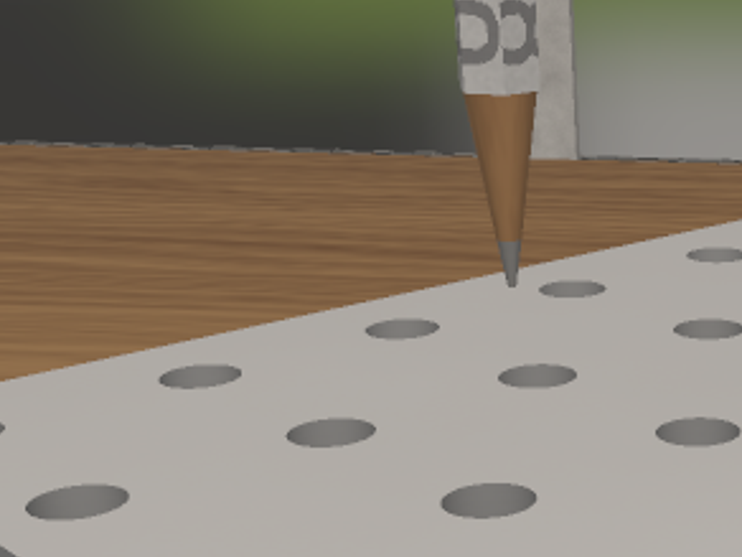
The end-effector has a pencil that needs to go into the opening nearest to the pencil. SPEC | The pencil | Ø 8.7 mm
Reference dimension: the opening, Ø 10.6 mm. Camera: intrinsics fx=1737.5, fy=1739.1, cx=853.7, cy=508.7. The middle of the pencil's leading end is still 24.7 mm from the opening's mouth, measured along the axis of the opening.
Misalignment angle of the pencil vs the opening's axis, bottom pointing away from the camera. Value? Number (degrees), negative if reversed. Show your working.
Bottom at (512, 286)
20 mm back along its center line: (500, 94)
If it were straight, that would be at (500, 94)
The difference has a component of 0.0 px towards the camera
At about 1.57 px/mm, that's 0.0 / 1.57 = 0.0 mm
Its rear end leans asin(0.0 / 20) = 0° that way
Answer: 0
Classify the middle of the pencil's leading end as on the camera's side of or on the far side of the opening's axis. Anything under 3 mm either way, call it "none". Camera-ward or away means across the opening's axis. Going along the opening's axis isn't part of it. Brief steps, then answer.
Bottom at (512, 286), opening at (488, 500)
Gap along the axis ≈ 24.7 mm
Pushed straight in, it lands at (525, 502)
Its miss has a component of 4.6 px towards the camera
Scale that way ≈ 3.32 px/mm
Offset = 4.6 / 3.32 = 1.4 mm
Answer: none
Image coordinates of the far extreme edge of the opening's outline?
(488, 483)
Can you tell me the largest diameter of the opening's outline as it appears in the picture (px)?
97
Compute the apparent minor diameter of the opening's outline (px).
35
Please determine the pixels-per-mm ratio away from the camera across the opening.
3.3
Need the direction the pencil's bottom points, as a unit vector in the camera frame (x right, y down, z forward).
[-0.01, 0.93, 0.38]
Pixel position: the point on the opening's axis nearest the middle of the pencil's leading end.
(473, 284)
